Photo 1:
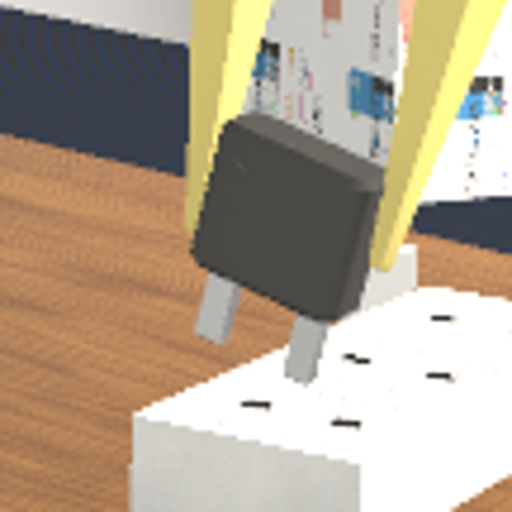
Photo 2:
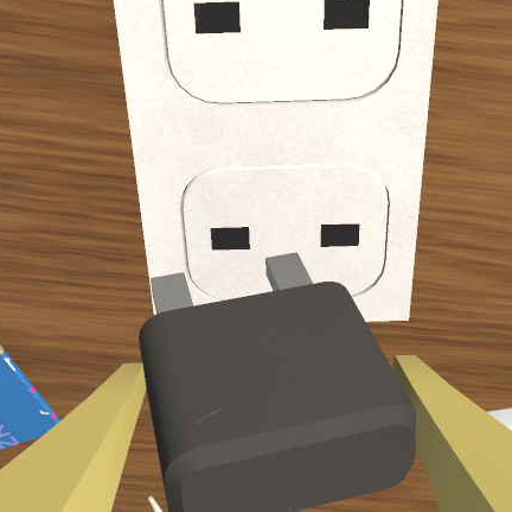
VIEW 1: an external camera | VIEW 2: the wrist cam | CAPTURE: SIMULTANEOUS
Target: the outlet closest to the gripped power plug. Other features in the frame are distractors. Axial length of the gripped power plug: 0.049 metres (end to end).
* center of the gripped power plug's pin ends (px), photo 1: (254, 358)
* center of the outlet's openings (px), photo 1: (302, 414)
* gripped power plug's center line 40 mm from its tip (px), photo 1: (299, 184)
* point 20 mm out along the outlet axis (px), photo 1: (305, 322)
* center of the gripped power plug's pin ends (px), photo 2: (225, 271)
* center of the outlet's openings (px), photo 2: (285, 237)
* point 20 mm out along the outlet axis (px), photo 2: (289, 300)
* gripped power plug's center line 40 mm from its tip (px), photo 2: (282, 431)
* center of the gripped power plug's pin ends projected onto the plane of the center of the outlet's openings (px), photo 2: (226, 241)
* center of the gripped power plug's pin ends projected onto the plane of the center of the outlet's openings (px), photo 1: (252, 404)
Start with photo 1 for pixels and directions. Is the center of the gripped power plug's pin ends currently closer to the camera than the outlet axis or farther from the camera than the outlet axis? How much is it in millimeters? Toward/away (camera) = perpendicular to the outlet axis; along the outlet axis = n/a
farther, 5.1 mm
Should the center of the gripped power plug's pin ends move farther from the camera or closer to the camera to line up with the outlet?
closer
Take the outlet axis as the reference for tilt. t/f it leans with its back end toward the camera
true
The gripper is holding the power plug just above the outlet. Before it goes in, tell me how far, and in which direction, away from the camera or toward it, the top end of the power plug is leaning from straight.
7 degrees, toward the camera
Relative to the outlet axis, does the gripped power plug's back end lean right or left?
right
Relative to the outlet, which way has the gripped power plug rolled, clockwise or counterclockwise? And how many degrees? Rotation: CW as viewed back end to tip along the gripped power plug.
0 degrees
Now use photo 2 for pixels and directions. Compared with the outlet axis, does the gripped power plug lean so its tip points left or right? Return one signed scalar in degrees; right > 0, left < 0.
-14
